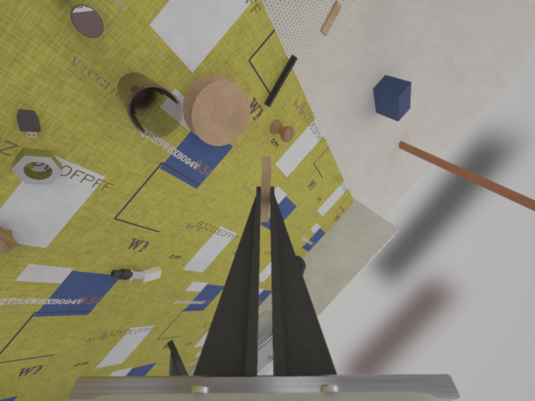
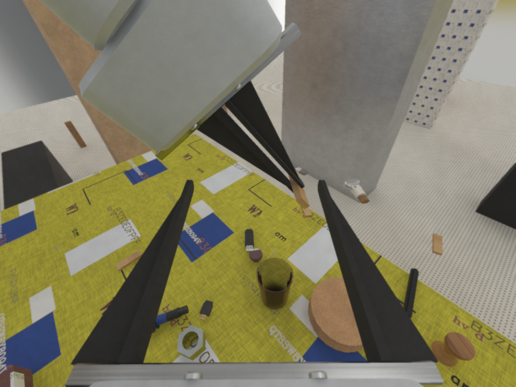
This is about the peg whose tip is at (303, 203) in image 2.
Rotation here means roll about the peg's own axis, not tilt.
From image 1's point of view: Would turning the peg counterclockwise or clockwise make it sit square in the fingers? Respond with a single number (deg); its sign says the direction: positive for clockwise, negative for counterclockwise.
0
